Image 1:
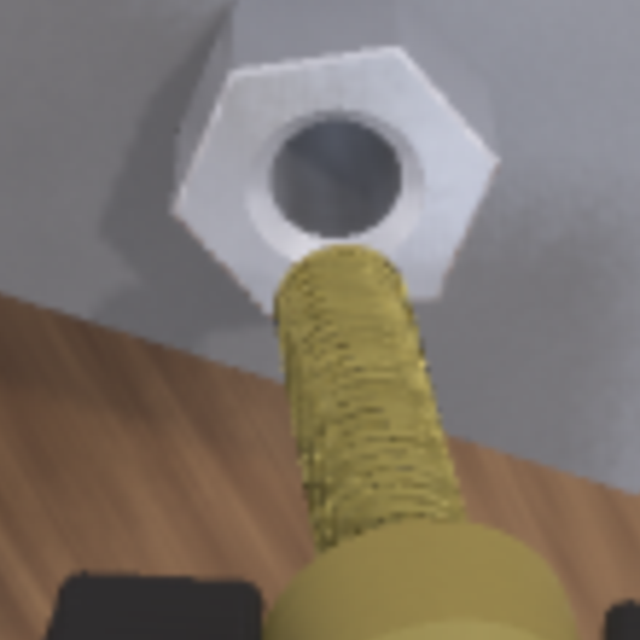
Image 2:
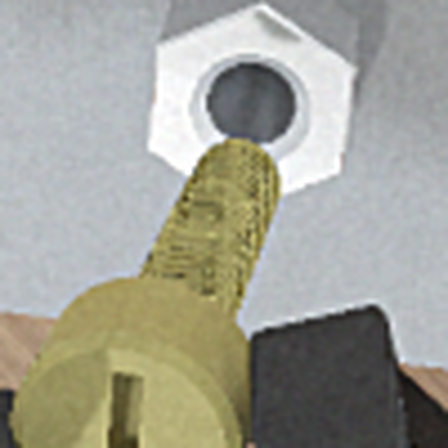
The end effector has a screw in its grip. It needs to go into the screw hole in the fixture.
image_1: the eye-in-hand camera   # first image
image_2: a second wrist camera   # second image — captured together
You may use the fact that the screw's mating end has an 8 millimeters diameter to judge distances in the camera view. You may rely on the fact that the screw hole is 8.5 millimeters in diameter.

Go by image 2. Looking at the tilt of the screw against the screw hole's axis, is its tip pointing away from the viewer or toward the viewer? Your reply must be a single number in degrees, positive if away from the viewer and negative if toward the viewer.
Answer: 0

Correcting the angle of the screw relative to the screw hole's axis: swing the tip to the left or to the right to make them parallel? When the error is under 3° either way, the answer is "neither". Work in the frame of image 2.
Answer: Left

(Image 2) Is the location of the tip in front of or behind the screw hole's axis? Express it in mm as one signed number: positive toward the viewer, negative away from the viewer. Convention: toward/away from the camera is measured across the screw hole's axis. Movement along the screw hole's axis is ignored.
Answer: 0

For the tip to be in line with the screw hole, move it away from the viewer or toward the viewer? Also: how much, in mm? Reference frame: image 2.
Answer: 0 mm

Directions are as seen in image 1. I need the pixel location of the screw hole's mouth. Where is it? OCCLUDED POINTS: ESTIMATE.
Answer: (336, 190)

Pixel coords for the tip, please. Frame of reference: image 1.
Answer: (340, 298)

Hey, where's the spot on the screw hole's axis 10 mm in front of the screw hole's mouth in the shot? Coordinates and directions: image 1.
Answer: (339, 267)

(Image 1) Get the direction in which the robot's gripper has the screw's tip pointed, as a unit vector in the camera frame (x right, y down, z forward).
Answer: [-0.19, -0.39, 0.90]

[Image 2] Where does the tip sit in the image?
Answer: (238, 179)

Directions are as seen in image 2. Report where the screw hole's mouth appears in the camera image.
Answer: (250, 111)

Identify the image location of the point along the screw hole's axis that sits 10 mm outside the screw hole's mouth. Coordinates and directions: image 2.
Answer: (241, 159)

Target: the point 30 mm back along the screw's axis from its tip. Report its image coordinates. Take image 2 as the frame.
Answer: (155, 369)

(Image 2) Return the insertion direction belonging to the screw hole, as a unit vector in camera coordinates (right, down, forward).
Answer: [0.09, -0.29, 0.95]

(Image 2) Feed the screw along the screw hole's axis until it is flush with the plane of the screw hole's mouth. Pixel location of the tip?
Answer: (250, 111)

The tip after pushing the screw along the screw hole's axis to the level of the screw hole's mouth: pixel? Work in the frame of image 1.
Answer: (336, 190)
